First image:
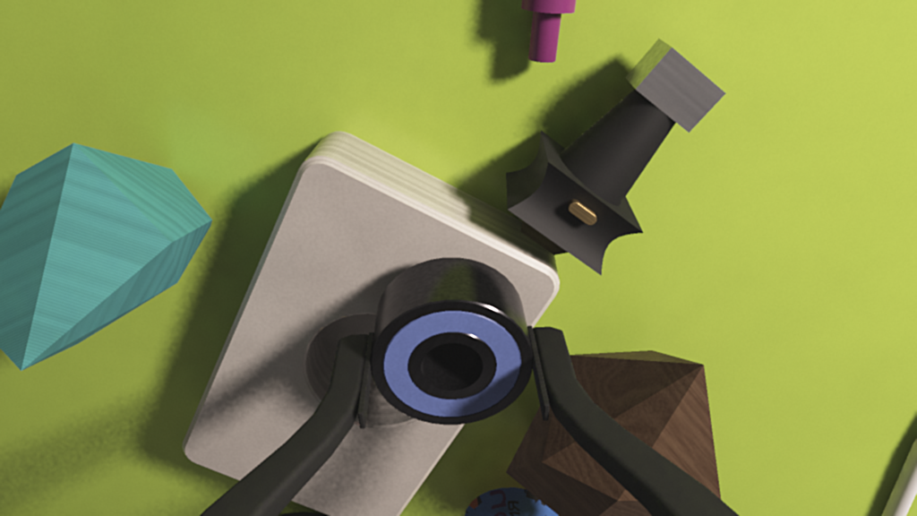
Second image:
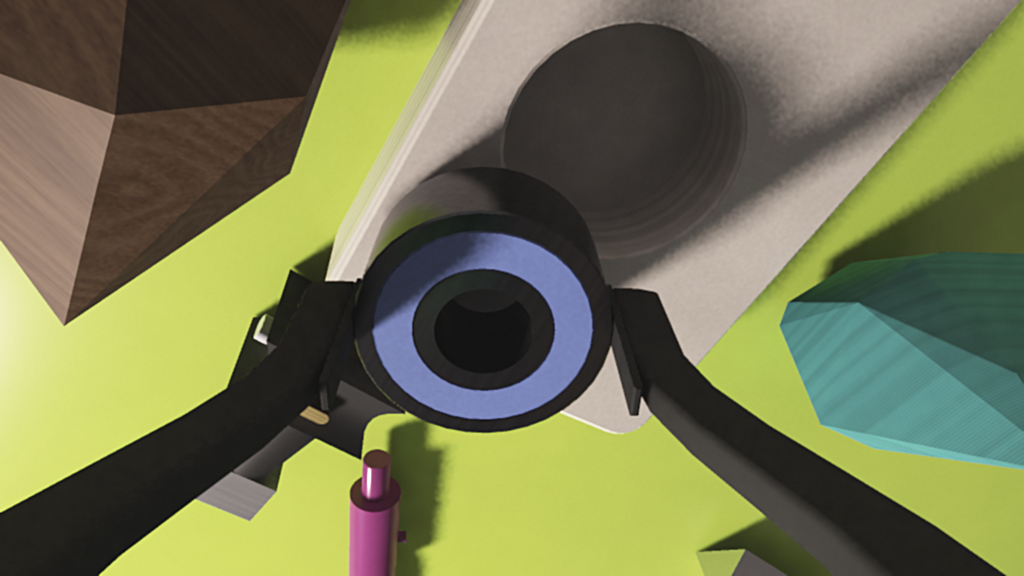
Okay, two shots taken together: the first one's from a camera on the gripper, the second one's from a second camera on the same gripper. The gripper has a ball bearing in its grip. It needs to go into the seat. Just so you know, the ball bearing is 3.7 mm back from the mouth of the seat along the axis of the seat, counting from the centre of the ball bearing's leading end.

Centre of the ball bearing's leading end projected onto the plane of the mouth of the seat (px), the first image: (451, 312)
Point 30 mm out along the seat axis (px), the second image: (687, 245)
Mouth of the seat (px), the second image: (624, 150)
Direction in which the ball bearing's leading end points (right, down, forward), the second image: [-0.02, -0.47, 0.88]
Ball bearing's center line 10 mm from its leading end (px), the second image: (484, 307)
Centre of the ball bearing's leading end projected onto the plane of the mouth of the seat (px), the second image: (483, 263)
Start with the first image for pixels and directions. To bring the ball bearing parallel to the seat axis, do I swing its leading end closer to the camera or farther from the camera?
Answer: Farther
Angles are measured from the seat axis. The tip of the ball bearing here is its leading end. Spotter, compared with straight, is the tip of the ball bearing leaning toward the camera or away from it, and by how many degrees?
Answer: Toward the camera, 2°
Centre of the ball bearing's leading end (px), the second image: (485, 275)
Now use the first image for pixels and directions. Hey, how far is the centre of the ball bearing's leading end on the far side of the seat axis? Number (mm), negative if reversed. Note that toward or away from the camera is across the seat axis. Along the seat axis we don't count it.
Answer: -23
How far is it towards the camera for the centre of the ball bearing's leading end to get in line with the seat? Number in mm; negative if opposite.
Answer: -23
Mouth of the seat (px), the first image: (374, 373)
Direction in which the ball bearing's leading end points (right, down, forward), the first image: [-0.03, -0.52, 0.86]
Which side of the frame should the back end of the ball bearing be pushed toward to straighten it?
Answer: Left
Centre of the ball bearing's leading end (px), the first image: (450, 320)
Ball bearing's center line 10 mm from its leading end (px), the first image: (451, 346)
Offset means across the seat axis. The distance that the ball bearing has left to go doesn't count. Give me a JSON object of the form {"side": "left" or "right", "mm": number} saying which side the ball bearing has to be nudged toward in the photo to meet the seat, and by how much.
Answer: {"side": "left", "mm": 16}
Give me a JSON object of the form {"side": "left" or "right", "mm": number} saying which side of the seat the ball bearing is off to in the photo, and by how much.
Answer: {"side": "right", "mm": 16}
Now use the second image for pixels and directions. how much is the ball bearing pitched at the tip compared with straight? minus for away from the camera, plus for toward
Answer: -5°
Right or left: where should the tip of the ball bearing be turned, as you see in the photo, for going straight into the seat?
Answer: left
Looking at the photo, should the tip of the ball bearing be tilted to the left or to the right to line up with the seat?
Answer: To the left.
